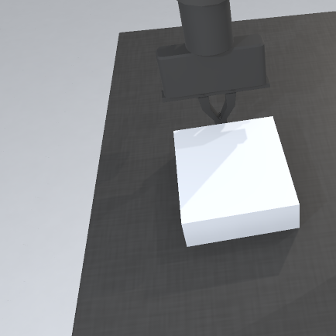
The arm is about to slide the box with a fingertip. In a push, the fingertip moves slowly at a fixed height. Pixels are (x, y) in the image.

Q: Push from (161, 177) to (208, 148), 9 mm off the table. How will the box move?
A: It slides, and turns clockwise by about 25° (seen from above).
